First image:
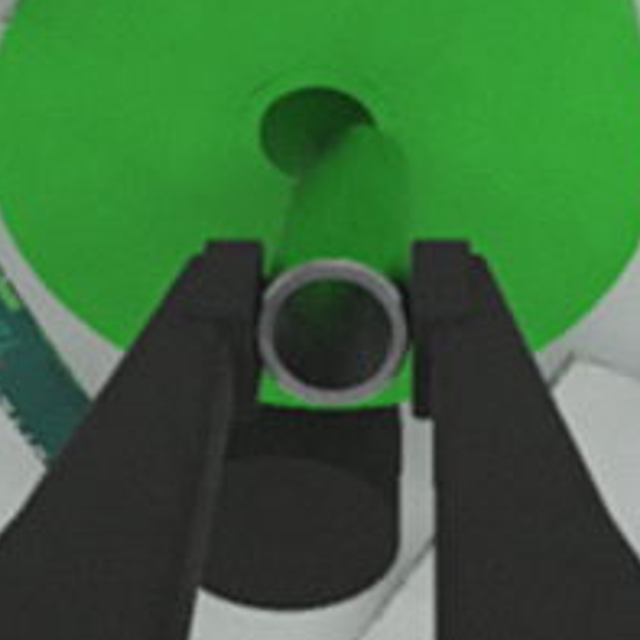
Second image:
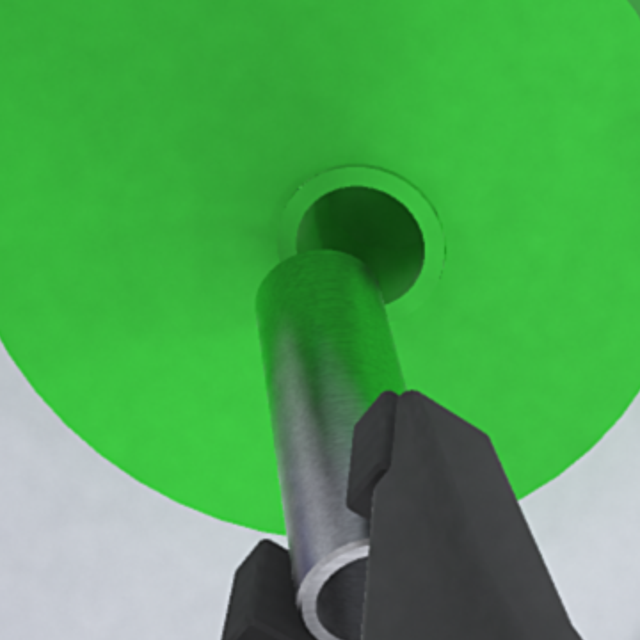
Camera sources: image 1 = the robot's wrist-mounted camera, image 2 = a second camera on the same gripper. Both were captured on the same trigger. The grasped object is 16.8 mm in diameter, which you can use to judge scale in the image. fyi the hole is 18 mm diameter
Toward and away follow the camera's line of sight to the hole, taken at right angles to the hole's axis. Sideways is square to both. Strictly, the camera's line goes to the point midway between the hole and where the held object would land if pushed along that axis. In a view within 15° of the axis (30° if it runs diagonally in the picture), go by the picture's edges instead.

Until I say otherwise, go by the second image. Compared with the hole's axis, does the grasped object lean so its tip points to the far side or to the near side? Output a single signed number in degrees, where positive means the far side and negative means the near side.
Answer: -4

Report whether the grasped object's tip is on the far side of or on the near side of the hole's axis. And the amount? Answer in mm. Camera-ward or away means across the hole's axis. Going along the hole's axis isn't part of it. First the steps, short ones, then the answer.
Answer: The second image: tip at (318, 303), hole at (360, 248)
The first image: tip at (355, 180), hole at (318, 135)
Let g be the gap along the axis, d the offset away from the second image's camera, and s the offset to the right in the second image
s ≈ -1.8 mm
In the second image it looks 9.0 mm out along the axis: 0.39 g + 0.92 d + 0.01 s = 9.0
In the first image it looks 6.1 mm out along the axis: 0.6 g - 0.24 d - 0.76 s = 6.1
Solving: g = 10.1 mm, d = 5.5 mm
=> 5.5 mm to the far side

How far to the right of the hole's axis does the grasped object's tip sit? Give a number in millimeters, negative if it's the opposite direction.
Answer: -1.8

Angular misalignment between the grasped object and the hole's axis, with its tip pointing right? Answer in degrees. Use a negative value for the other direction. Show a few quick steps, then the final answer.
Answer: Tip at (318, 303)
30 mm back along its center line: (347, 448)
If it were straight, that would be at (267, 404)
The difference has a component of 91.6 px right
At about 8.66 px/mm, that's 91.6 / 8.66 = 10.6 mm
Its rear end leans asin(10.6 / 30) = 21° that way, so its tip points left
=> -21
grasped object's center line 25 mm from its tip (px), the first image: (346, 240)
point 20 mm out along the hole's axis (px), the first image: (310, 222)
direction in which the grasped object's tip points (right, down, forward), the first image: [0.00, -0.21, 0.98]
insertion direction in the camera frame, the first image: [-0.01, -0.55, 0.84]
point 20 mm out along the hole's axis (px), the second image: (333, 304)
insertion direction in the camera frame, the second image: [0.11, -0.36, 0.93]
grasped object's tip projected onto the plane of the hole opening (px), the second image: (332, 275)
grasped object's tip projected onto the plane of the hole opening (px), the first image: (357, 139)
